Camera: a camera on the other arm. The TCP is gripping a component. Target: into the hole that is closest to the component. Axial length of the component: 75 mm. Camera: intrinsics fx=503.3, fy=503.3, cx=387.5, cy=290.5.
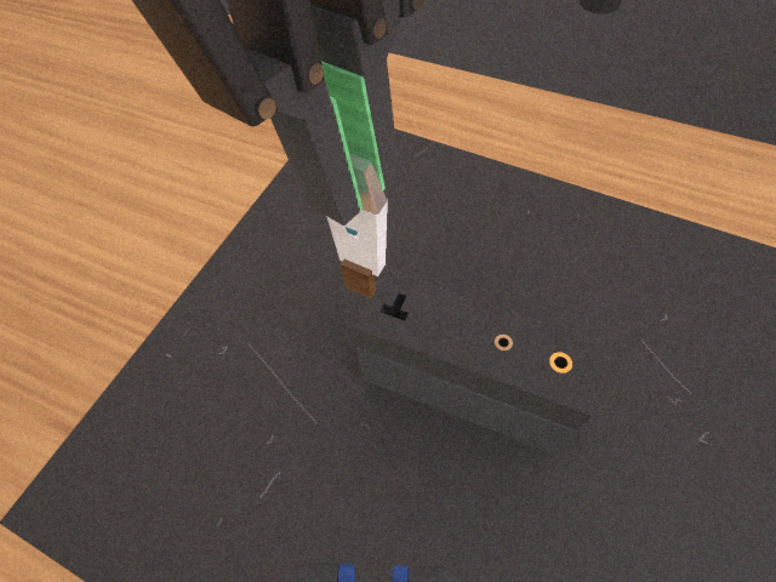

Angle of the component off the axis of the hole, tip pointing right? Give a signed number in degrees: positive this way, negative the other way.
0

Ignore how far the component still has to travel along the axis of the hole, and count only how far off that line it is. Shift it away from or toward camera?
Away

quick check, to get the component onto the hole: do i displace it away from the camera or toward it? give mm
away from the camera, 2 mm

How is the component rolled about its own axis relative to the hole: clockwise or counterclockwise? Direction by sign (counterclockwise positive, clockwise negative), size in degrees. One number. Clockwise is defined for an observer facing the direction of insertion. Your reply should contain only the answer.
-5

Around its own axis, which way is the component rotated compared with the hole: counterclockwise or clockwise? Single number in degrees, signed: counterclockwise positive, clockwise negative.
-5

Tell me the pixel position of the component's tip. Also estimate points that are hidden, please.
x=365, y=285

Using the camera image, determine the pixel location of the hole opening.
x=397, y=305

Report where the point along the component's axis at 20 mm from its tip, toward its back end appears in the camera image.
x=362, y=259

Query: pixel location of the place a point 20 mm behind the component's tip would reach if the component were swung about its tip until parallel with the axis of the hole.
x=362, y=259

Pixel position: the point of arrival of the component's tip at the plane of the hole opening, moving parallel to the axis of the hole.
x=369, y=312

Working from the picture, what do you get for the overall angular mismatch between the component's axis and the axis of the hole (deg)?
0
